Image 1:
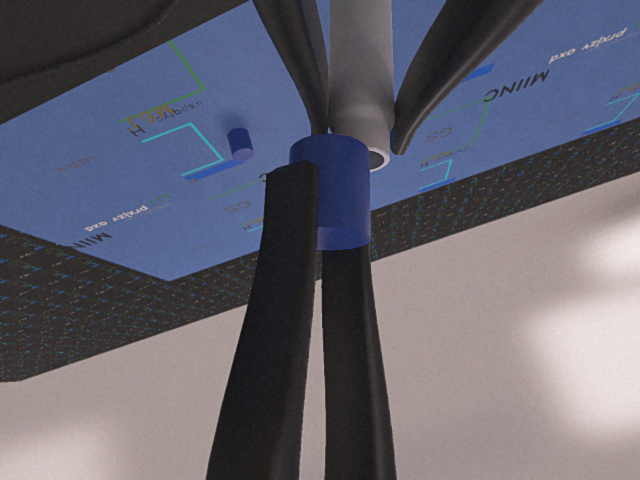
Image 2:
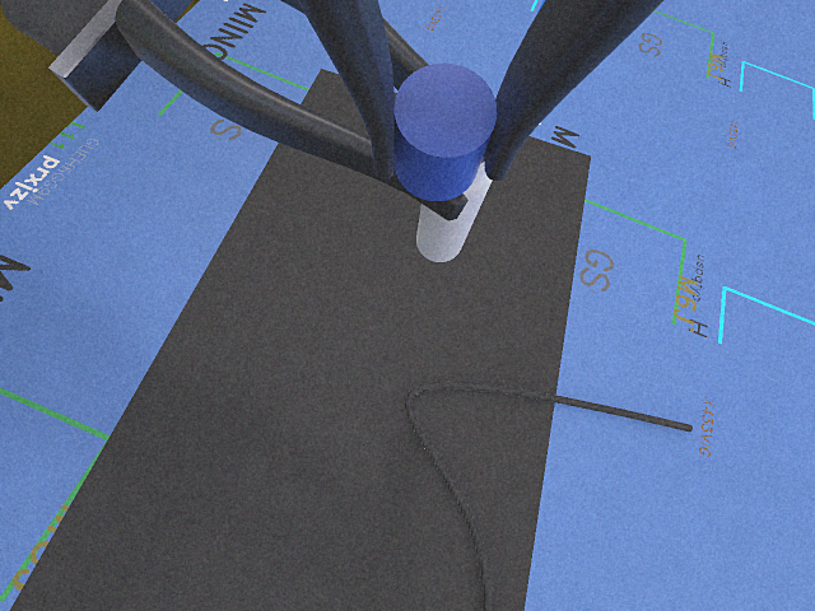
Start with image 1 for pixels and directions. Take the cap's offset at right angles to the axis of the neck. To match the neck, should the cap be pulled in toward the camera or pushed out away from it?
Pushed out
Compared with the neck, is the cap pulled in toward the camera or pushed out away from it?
Pulled in
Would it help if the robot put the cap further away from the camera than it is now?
Yes
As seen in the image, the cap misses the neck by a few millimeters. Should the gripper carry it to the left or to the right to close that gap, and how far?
To the right, 10 mm
